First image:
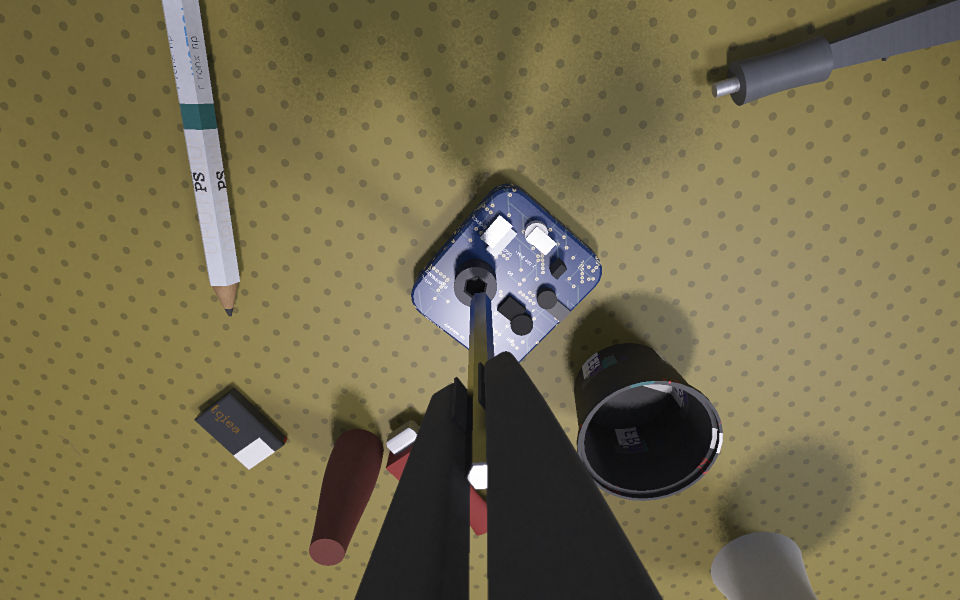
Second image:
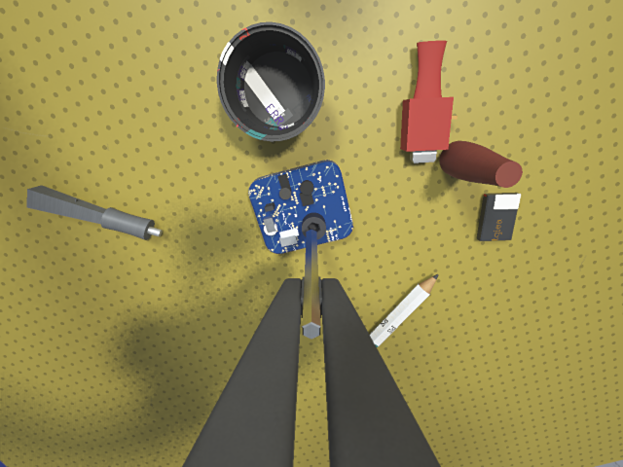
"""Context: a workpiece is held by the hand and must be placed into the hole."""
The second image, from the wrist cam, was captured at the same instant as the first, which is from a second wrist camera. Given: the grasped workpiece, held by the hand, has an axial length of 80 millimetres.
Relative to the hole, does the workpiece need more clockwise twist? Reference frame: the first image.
No.
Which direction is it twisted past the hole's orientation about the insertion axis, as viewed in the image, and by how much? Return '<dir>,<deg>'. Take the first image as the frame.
clockwise,15
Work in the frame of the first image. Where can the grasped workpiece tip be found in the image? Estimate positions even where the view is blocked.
(480, 300)
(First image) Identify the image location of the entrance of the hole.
(475, 287)
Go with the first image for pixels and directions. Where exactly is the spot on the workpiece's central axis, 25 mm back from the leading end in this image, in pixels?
(481, 336)
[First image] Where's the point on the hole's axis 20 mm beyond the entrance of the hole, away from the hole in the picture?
(475, 312)
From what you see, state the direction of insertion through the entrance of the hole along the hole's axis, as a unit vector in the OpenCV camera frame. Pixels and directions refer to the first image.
[0.00, -0.37, 0.93]
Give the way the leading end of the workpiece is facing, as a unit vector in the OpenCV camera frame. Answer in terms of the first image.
[0.00, -0.36, 0.93]
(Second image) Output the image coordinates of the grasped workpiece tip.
(311, 234)
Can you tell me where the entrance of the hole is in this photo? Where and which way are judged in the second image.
(313, 228)
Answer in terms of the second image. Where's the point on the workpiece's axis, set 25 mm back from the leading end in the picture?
(311, 254)
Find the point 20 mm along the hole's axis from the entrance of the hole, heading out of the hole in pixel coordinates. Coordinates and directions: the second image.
(314, 242)
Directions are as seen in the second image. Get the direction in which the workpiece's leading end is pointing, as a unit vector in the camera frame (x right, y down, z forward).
[0.00, -0.36, 0.93]
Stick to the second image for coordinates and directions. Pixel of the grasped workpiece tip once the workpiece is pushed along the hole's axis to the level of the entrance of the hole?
(311, 227)
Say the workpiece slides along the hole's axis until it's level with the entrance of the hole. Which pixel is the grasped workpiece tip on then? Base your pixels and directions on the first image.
(480, 287)
